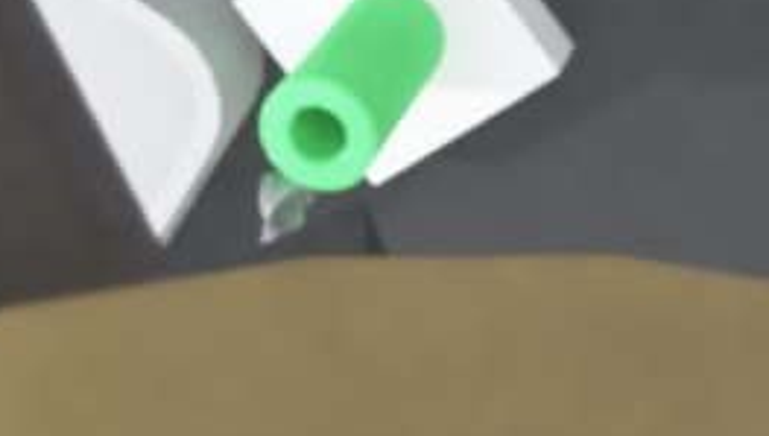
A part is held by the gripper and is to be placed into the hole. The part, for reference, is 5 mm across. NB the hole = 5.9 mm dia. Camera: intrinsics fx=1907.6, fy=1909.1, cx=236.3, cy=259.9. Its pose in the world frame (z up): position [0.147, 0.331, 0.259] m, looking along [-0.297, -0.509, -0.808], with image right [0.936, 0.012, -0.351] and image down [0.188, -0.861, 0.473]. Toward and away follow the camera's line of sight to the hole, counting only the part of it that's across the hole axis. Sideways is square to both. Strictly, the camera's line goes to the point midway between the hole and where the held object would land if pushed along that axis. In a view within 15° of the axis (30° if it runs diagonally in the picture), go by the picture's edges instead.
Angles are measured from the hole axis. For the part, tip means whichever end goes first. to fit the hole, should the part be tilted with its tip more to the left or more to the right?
right
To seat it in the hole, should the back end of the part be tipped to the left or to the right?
left
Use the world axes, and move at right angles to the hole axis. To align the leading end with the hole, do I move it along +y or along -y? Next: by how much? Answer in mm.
4 mm +y
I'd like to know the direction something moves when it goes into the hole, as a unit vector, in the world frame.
[0.00, 0.00, -1.00]
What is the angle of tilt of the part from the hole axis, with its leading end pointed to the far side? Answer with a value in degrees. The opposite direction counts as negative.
20
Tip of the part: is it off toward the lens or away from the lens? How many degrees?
Away from the lens, 20°
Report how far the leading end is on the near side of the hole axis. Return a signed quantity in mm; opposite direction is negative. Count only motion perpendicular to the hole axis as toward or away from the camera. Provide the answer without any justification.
-4
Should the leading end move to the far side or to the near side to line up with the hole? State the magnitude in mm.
4 mm to the near side
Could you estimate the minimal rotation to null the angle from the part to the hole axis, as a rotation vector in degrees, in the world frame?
[11, -20, 0]
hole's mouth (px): (317, 136)
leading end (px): (287, 189)
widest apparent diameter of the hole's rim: 63 px
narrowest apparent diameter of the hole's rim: 53 px
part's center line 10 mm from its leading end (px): (289, 224)
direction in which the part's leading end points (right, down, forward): [0.00, -0.34, 0.94]
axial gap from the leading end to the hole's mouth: 4 mm
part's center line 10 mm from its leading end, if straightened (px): (250, 239)
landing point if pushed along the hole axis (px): (301, 169)
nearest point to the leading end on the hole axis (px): (302, 155)
